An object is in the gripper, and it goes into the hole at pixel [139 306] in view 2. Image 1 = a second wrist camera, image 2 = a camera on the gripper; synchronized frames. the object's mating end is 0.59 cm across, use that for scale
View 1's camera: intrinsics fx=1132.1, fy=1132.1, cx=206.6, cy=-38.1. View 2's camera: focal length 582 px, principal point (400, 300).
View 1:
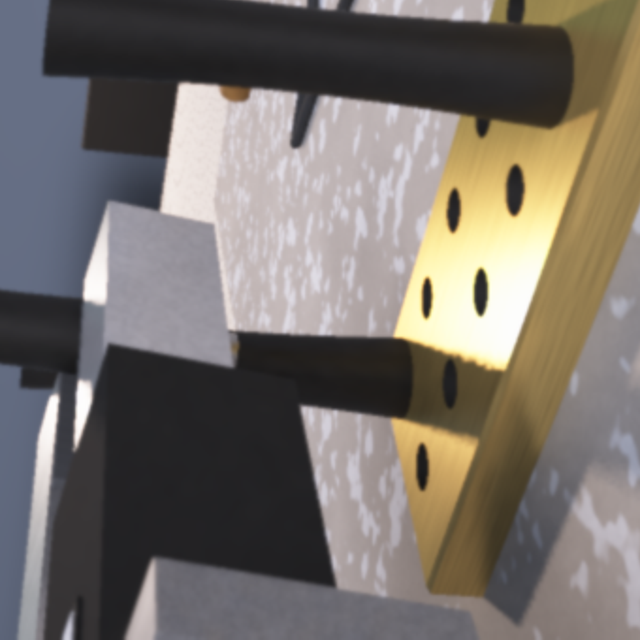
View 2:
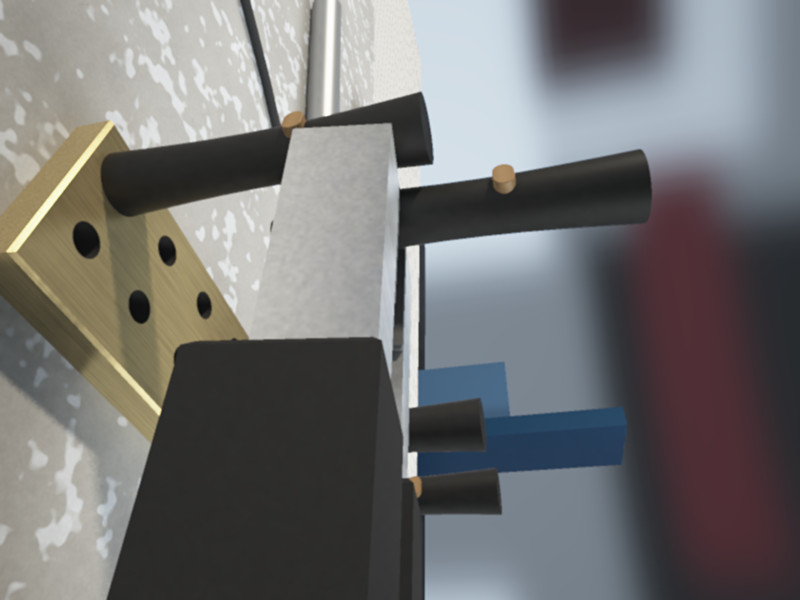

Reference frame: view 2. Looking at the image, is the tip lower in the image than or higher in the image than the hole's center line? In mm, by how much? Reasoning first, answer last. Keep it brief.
Tip at (276, 234), hole at (139, 306)
Gap along the axis ≈ 29.3 mm
Pushed straight in, it lands at (137, 256)
Its miss has a component of 50.2 px toward the top of the picture
Scale that way ≈ 5.15 px/mm
Offset = 50.2 / 5.15 = 9.7 mm
=> higher, 9.7 mm

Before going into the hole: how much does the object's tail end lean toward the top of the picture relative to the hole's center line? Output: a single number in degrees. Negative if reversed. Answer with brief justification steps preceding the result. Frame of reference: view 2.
Tip at (276, 234)
50 mm back along its center line: (550, 198)
If it were straight, that would be at (550, 191)
The difference has a component of 6.6 px toward the bottom of the picture
At about 5.91 px/mm, that's 6.6 / 5.91 = 1.1 mm
Its tail end leans asin(1.1 / 50) = 1° that way, so its tip points toward the top of the picture
=> -1

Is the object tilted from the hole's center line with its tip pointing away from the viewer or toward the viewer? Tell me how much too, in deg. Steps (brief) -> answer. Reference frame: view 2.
If it were straight, the object would be seen about 68° from end-on
It's seen about 69° from end-on
Its tail end leans 69 - 68 = 1° away from the viewer, so its tip points toward the viewer
=> toward, 1°

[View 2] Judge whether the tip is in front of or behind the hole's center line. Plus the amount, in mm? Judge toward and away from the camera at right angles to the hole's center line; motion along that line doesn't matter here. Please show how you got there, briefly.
View 2: tip at (276, 234), hole at (139, 306)
View 1: tip at (234, 354), hole at (450, 383)
Let g be the gap along the axis, d the offset away from view 2's camera, and s the offset downward in view 2
s ≈ -9.7 mm
In view 2 it looks 24.9 mm out along the axis: 0.82 g + 0.58 d + 0.03 s = 24.9
In view 1 it looks -1.5 mm across the axis (down is positive): -1.0 d - 0.07 s = -1.5
Solving: g = 29.2 mm, d = 2.2 mm
=> behind, 2.2 mm
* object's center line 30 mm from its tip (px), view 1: (29, 329)
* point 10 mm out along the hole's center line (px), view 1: (380, 377)
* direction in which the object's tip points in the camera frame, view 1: [0.98, 0.15, 0.09]
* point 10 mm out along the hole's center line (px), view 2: (186, 300)
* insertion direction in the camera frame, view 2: [-0.97, 0.12, 0.20]
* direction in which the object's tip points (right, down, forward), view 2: [-0.98, 0.11, 0.16]
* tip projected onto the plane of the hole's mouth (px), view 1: (428, 371)
